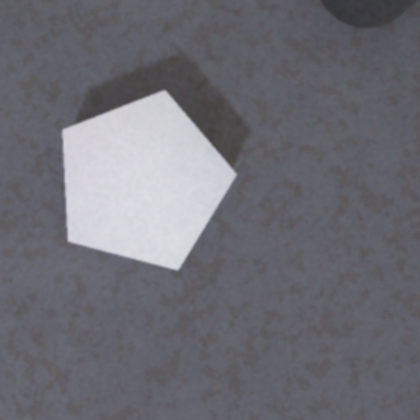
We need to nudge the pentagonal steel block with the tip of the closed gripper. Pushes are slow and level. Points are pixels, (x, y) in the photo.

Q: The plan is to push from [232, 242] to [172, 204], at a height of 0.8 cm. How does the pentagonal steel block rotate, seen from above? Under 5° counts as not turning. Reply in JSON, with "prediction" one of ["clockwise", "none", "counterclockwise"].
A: {"prediction": "none"}
